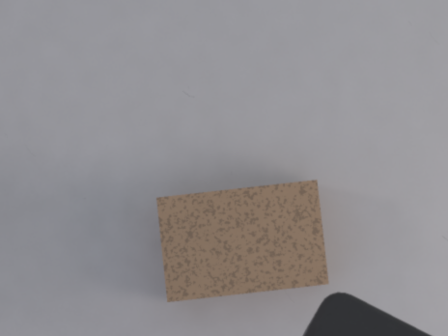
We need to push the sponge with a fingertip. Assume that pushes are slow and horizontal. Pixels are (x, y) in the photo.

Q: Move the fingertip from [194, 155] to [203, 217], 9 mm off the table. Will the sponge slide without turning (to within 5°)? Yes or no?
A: No
